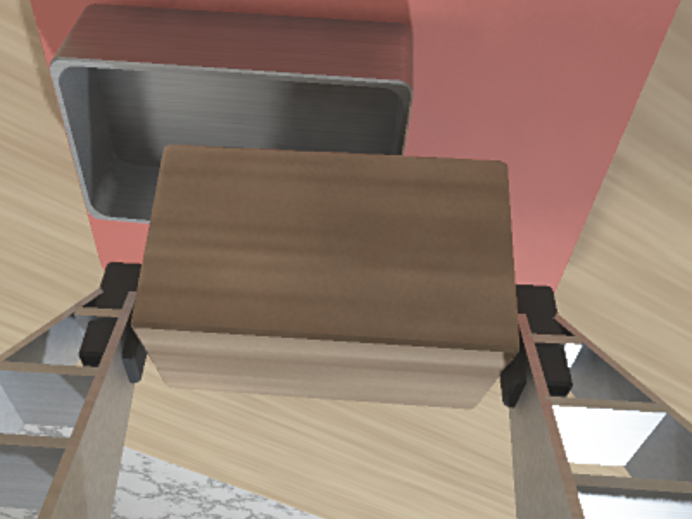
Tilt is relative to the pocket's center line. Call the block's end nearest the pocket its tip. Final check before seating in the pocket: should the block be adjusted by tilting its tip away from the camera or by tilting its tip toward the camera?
It should be adjusted by tilting its tip 16° away from the camera.

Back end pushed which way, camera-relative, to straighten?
Toward the camera.

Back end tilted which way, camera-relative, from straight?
Away from the camera.

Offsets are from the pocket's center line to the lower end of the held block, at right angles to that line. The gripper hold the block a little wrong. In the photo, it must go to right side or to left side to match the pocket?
Left side

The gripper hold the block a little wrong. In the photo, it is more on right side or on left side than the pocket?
Right side

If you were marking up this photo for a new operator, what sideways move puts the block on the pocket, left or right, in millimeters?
Left, 20.2 mm

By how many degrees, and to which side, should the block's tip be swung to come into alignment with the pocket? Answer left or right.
5 degrees, right

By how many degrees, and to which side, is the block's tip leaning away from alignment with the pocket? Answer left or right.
5 degrees, left

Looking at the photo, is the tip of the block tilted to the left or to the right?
To the left.
